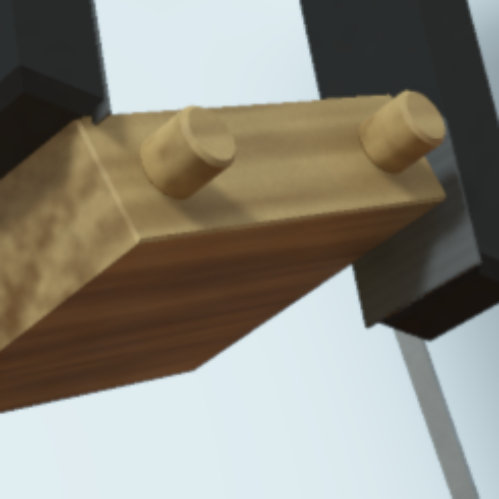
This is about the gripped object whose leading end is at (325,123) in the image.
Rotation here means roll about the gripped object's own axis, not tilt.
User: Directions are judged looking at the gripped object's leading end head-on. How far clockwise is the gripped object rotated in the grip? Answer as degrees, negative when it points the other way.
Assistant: -23
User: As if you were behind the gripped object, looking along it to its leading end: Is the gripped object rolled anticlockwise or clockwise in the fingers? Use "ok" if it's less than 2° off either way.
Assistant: clockwise
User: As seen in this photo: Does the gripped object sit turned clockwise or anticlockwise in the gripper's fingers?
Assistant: anticlockwise
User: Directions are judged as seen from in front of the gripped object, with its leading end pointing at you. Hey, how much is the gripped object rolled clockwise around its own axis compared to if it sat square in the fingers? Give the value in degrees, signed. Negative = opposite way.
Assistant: -23
